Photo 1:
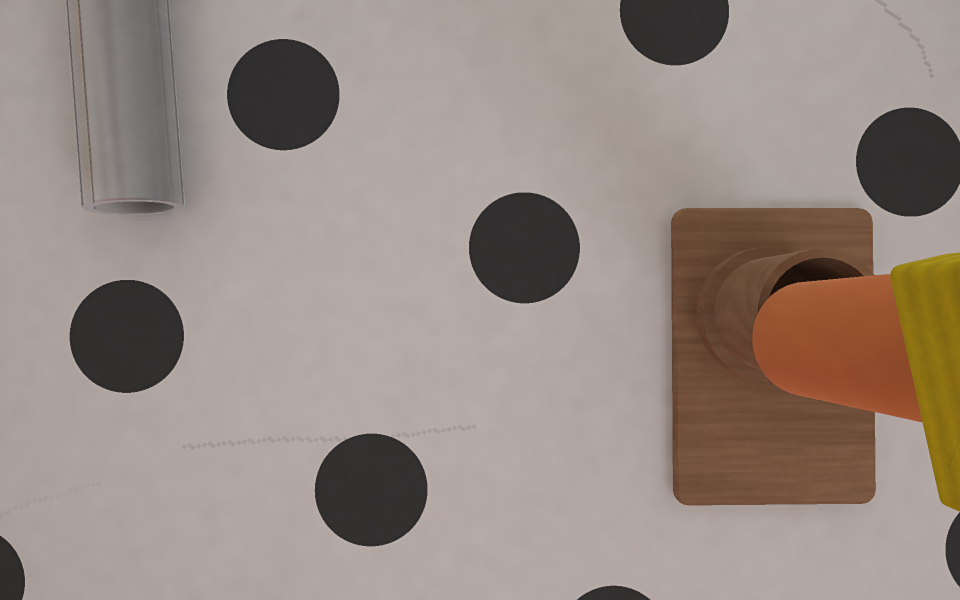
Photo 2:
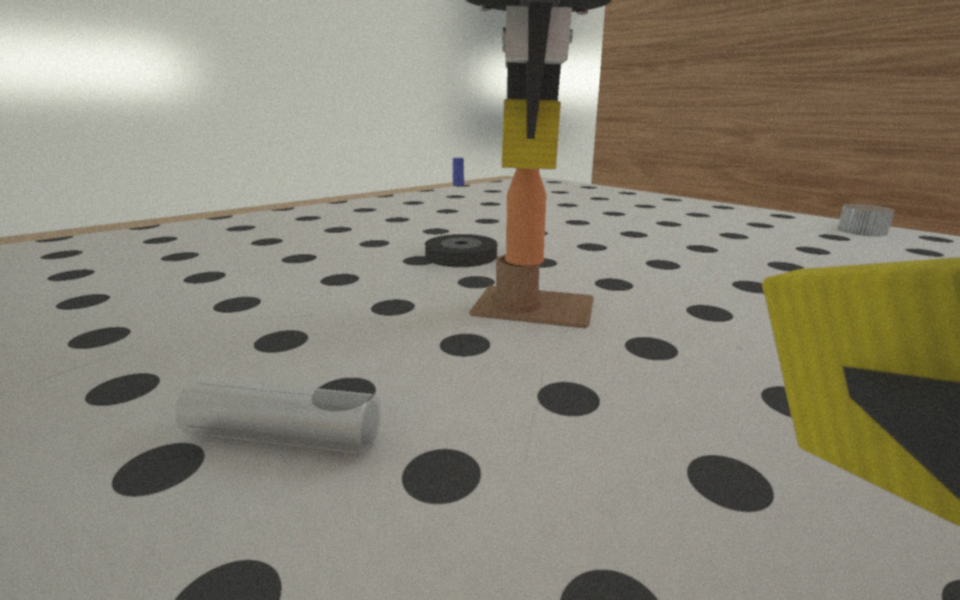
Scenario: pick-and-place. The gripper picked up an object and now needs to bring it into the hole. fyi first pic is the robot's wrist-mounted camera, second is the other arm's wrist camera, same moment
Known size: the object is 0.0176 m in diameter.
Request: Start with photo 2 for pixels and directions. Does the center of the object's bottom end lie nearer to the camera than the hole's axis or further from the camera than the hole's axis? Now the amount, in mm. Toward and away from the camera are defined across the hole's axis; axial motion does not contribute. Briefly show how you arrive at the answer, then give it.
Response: Photo 2: leading end at (524, 260), hole at (518, 259)
Photo 1: leading end at (806, 338), hole at (822, 314)
Let g be the gap along the axis, d the offset away from photo 2's camera, and s the offset to the right in photo 2
s ≈ 3.1 mm
In photo 2 it looks -0.3 mm out along the axis: 0.96 g + 0.29 d = -0.3
In photo 1 it looks -2.3 mm out along the axis: 0.47 g + 0.87 d + 0.18 s = -2.3
Solving: g = 0.8 mm, d = -3.7 mm
Answer: Nearer, 3.7 mm
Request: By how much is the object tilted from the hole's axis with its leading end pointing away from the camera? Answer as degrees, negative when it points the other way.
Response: -2
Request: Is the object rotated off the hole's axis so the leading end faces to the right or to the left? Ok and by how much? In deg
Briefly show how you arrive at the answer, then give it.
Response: Leading end at (524, 260)
30 mm back along its center line: (526, 195)
If it were straight, that would be at (526, 195)
The difference has a component of 0.2 px to the left
At about 2.26 px/mm, that's 0.2 / 2.26 = 0.1 mm
Its back end leans asin(0.1 / 30) = 0° that way
Answer: 0 deg
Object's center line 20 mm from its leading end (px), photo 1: (891, 343)
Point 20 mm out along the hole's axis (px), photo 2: (519, 217)
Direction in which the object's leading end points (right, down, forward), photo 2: [-0.01, 0.94, 0.33]
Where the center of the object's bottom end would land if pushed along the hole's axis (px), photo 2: (524, 262)
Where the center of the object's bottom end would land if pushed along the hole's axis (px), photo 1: (803, 338)
